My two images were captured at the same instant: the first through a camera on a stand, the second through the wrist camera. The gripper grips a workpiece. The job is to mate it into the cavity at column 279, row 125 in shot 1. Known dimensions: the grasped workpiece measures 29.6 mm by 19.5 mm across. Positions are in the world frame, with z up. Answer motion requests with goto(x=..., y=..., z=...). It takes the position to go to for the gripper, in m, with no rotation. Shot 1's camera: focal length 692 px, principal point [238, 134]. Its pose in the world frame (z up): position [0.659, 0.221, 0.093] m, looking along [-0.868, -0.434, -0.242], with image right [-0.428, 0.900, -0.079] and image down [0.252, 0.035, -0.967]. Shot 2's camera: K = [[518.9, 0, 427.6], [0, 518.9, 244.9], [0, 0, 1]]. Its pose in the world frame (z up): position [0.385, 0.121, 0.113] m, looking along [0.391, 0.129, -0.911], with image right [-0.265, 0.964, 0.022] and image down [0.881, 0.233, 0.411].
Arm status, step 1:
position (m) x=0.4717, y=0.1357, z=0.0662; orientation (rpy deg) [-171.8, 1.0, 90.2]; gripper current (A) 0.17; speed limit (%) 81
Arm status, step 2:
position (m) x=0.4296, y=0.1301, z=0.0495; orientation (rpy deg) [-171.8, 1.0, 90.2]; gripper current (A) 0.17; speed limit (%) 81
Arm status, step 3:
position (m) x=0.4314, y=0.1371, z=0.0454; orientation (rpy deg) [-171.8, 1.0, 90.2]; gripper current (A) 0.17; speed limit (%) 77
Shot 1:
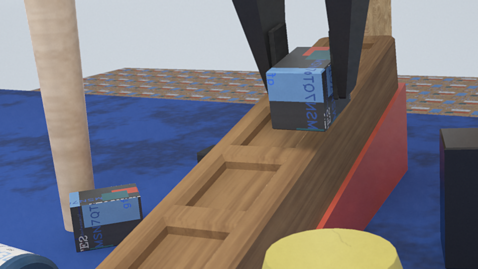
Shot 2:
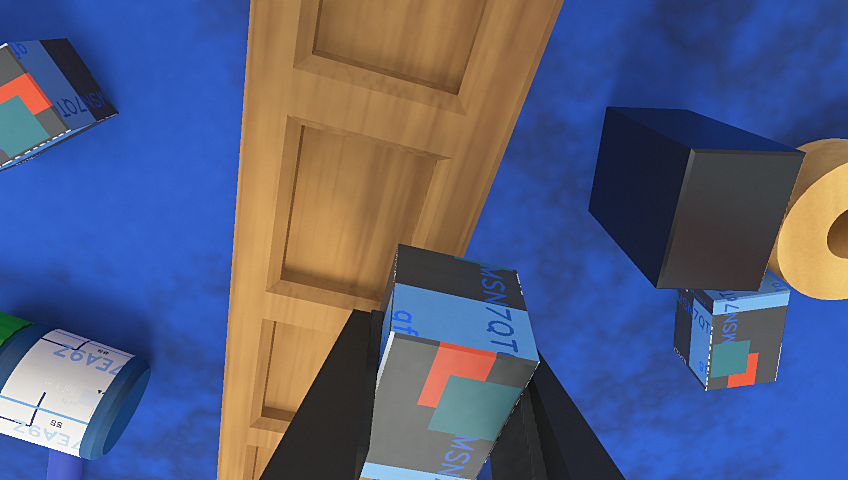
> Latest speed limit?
77%
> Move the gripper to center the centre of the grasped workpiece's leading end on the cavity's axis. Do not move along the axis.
goto(x=0.4227, y=0.1196, z=0.0471)
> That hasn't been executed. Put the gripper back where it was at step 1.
goto(x=0.4717, y=0.1357, z=0.0662)
